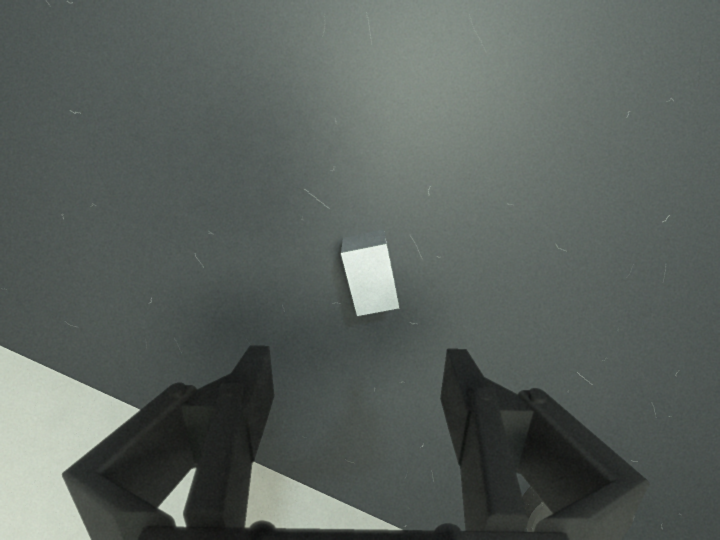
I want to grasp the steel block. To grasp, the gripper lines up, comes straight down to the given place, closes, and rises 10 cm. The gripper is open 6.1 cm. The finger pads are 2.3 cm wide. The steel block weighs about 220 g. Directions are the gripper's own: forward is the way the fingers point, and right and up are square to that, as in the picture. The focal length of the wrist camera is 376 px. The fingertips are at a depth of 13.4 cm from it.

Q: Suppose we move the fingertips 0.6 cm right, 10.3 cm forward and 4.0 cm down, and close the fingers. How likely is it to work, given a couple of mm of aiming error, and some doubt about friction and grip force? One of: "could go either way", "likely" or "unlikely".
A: unlikely

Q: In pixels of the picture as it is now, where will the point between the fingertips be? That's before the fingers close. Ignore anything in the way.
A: (368, 317)
